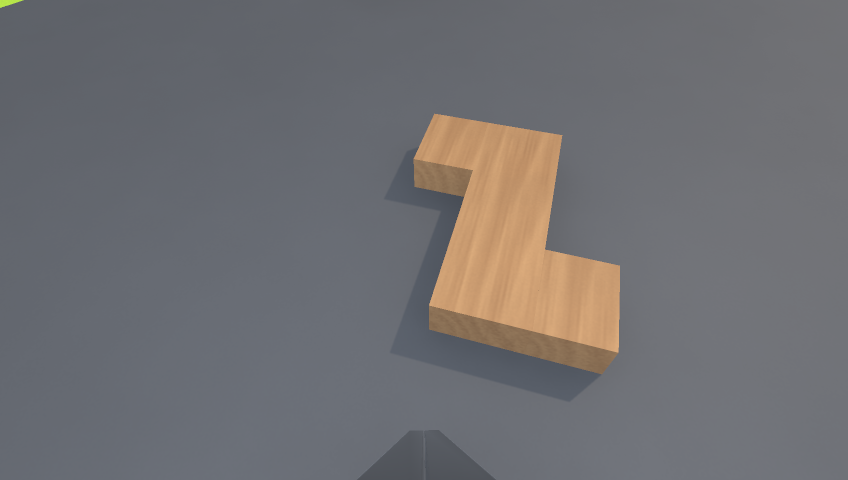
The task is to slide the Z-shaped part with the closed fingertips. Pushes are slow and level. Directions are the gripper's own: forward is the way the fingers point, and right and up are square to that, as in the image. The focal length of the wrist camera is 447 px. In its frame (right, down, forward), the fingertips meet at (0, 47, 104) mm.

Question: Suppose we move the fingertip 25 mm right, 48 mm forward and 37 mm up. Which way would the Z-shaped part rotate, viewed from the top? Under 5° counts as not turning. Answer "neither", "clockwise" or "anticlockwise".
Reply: neither
